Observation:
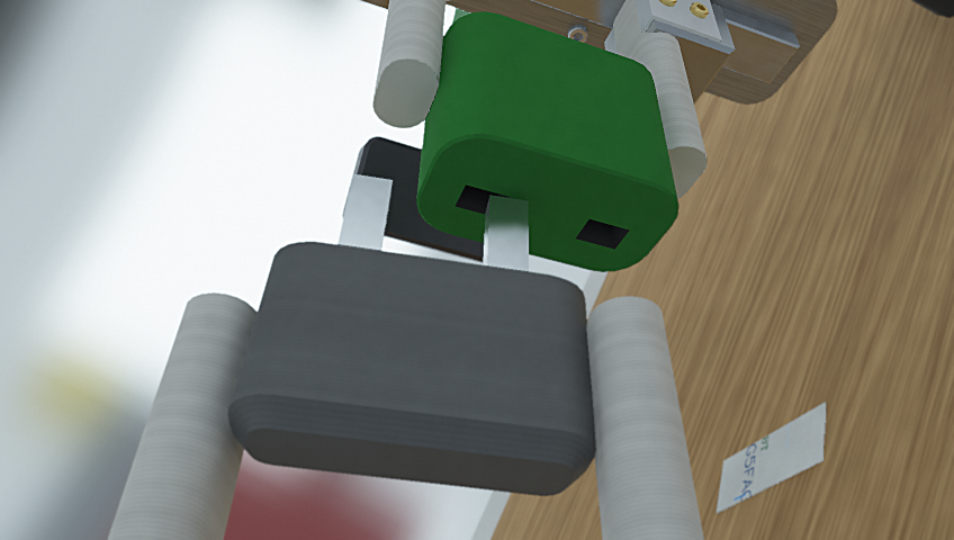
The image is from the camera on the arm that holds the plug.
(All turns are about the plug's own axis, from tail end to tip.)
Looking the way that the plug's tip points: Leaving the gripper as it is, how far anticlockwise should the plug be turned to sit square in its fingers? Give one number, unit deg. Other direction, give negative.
10
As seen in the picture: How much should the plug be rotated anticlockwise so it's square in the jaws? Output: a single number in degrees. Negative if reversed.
10
